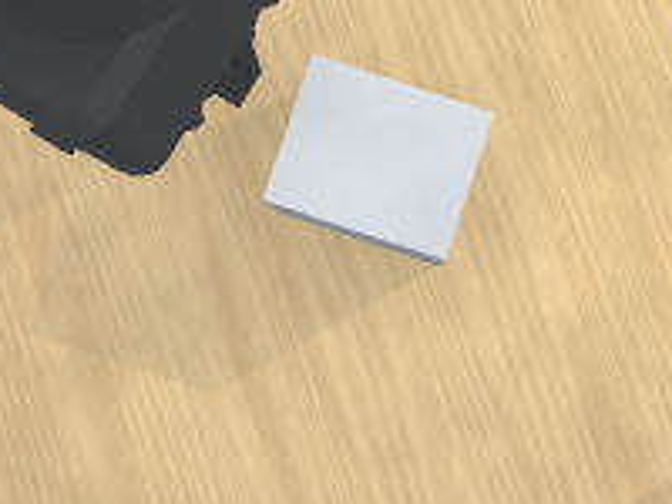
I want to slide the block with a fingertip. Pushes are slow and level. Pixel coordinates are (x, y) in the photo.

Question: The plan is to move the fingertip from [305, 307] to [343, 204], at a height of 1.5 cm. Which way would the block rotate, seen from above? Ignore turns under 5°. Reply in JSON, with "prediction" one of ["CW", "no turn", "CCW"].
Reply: {"prediction": "CW"}
